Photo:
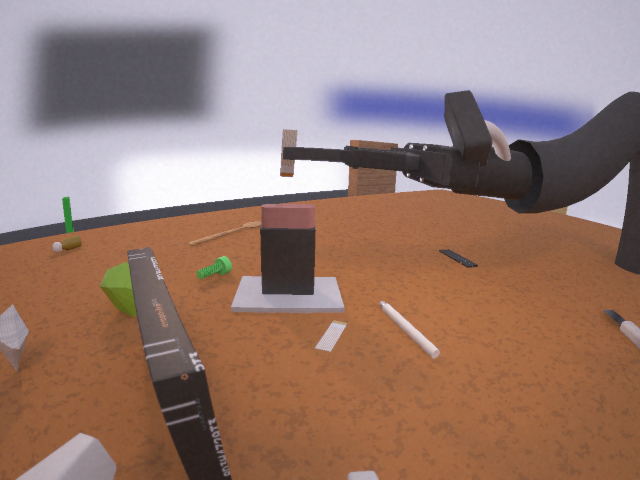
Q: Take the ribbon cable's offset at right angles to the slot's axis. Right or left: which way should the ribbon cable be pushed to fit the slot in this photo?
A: It should be pushed to the left.

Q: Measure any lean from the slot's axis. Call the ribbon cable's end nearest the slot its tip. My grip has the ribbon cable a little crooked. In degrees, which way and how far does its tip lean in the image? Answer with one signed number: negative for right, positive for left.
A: 3°

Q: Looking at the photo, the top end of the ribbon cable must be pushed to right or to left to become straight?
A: left

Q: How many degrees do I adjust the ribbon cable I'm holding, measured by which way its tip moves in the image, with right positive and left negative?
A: 3°

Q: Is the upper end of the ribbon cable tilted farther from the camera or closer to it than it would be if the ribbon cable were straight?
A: closer

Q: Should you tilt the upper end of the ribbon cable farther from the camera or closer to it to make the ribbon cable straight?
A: farther
